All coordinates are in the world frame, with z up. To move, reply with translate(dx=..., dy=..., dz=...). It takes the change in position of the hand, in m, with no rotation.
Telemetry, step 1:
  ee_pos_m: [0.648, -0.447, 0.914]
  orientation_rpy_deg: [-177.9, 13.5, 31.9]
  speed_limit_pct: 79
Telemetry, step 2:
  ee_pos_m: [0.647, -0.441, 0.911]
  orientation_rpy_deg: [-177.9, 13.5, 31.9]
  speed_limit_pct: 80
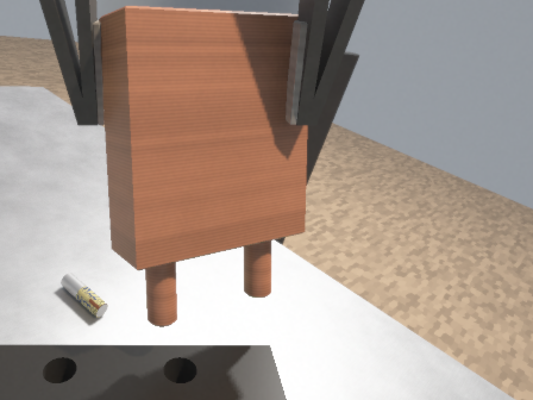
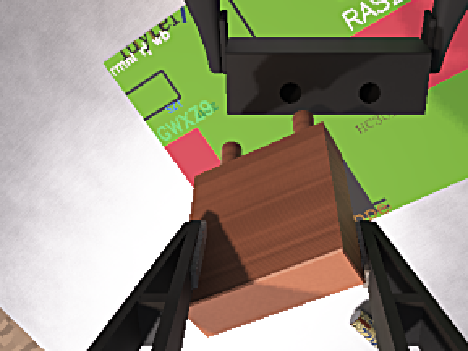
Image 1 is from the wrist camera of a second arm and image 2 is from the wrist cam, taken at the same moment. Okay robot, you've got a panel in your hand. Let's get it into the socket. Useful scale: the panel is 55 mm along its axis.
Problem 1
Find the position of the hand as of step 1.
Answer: [0.648, -0.447, 0.914]

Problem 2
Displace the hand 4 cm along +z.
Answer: translate(dx=0.000, dy=0.000, dz=0.040)
